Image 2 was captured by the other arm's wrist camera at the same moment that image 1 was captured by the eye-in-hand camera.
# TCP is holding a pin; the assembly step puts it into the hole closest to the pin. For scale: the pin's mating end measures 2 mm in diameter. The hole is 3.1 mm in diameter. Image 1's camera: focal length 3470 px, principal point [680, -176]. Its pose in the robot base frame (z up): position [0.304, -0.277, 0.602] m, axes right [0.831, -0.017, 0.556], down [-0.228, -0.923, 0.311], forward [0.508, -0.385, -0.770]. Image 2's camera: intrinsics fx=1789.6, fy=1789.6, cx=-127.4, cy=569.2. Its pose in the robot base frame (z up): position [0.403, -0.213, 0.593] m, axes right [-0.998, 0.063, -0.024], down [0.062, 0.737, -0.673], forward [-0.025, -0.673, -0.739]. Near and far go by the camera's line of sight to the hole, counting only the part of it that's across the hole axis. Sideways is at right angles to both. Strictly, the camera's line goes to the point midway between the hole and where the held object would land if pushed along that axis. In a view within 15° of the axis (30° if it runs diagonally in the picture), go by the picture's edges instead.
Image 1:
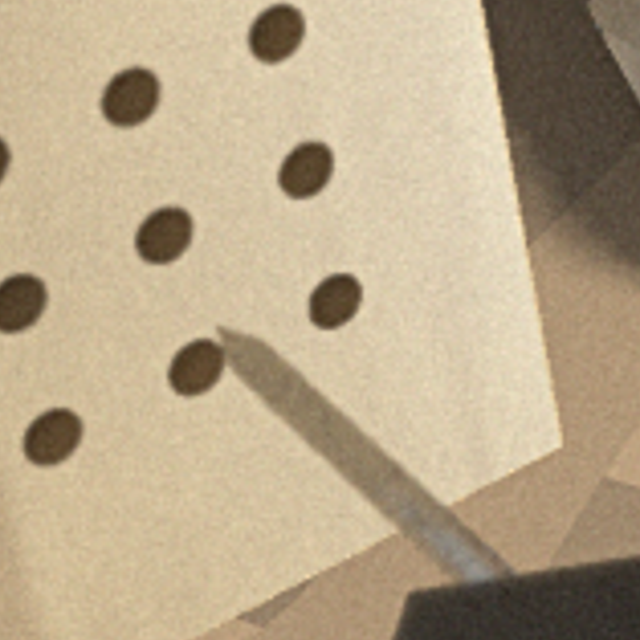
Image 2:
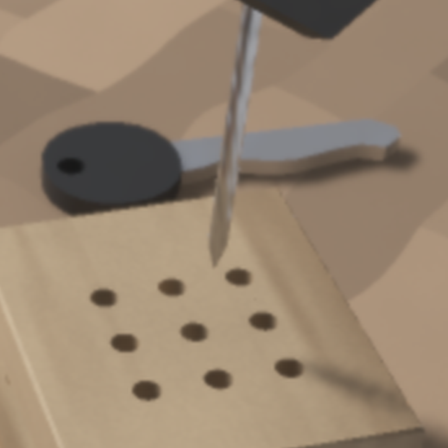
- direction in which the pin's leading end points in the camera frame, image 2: [0.02, 0.67, 0.74]
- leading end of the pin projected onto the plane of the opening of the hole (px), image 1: [141, 256]
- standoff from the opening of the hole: 8.0 mm
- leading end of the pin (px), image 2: [214, 267]

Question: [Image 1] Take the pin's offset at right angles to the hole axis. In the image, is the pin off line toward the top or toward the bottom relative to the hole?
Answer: Toward the bottom

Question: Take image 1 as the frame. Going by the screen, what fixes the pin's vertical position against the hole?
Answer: Bring it higher
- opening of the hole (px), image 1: [164, 235]
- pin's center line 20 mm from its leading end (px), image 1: [439, 534]
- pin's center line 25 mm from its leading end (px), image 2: [245, 53]
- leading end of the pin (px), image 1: [218, 328]
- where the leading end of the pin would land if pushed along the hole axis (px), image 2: [205, 327]

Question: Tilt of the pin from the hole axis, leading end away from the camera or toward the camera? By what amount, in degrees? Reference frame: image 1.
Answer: 0 deg
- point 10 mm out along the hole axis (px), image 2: [205, 257]
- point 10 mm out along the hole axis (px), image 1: [262, 324]
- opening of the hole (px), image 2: [194, 332]
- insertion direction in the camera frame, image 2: [0.02, 0.67, 0.74]
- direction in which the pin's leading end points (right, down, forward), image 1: [-0.56, -0.31, 0.77]

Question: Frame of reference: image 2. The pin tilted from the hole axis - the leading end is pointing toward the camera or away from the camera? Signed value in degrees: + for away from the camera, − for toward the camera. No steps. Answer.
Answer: 0

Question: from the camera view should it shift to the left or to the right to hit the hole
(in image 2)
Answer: to the left
